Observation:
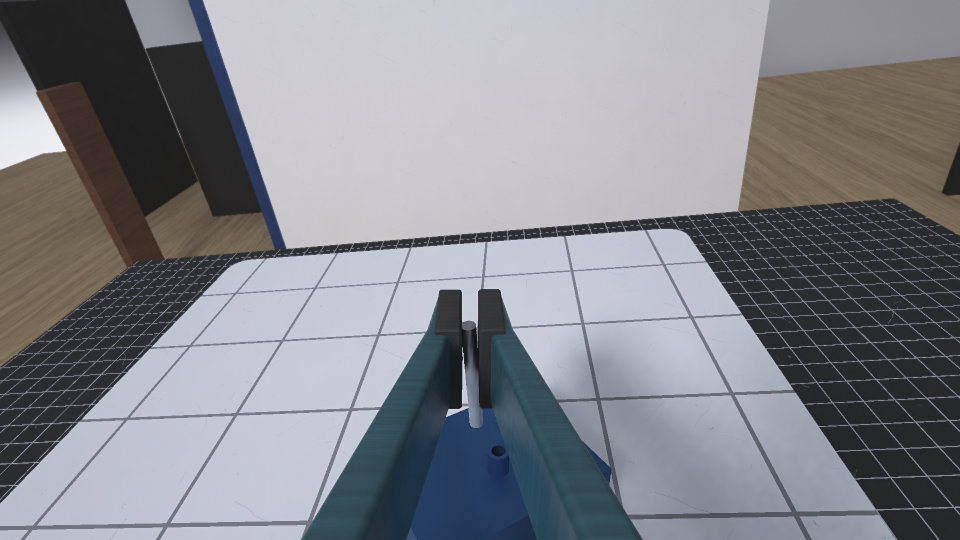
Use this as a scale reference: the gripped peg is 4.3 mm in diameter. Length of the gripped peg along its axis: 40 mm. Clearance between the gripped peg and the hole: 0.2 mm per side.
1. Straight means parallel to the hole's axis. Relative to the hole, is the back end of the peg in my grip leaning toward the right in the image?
No
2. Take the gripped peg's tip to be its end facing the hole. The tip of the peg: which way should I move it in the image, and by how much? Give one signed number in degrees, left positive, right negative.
2°
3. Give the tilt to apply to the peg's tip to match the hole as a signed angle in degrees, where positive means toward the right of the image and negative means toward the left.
-2°
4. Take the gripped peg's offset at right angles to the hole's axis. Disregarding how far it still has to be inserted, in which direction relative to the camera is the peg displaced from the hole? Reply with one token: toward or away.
toward
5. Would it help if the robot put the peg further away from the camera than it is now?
Yes
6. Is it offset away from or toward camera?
Toward
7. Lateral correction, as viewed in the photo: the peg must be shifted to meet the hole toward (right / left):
Right
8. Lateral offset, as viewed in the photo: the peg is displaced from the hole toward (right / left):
Left
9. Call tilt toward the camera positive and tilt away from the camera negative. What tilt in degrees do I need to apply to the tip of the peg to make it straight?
+6°
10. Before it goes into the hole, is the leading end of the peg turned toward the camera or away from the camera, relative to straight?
away
